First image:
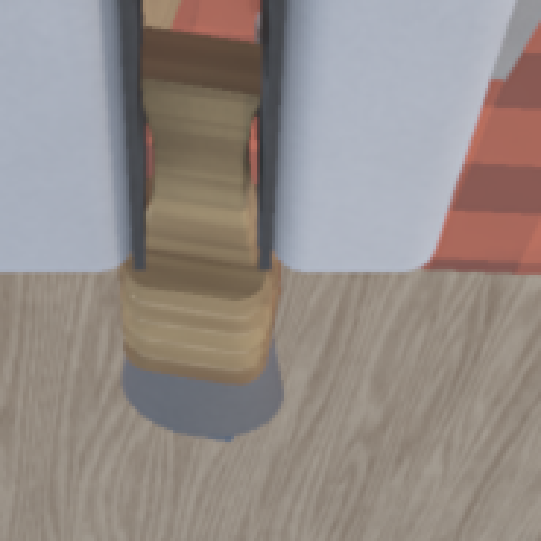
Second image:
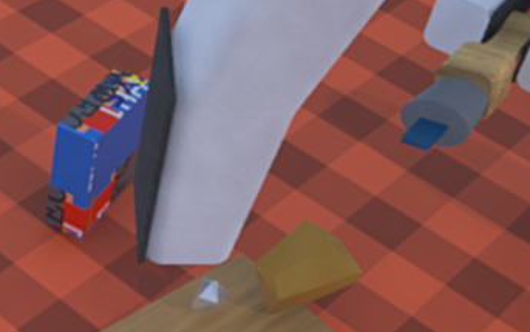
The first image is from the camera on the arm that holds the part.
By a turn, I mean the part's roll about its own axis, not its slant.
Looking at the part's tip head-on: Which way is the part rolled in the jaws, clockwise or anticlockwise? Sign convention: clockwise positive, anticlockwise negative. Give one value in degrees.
-10.4
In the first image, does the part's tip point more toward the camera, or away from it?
Away
